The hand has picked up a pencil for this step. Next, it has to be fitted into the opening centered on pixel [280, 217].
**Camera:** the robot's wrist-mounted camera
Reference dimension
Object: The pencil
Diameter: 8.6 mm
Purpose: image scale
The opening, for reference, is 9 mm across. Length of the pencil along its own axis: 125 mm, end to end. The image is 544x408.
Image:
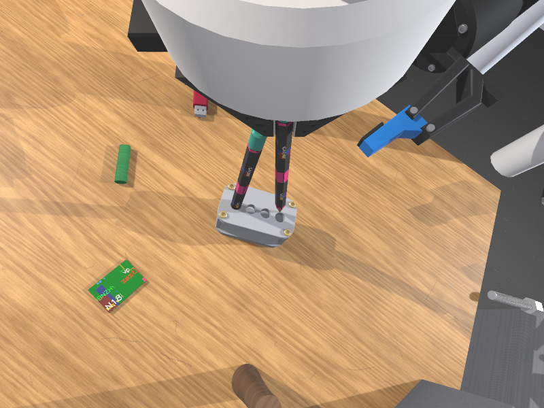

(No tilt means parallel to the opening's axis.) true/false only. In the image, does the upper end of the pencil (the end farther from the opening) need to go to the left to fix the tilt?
false

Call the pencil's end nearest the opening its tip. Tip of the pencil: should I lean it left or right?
Left.

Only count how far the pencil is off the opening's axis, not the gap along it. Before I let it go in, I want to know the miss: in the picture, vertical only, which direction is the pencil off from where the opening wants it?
Up
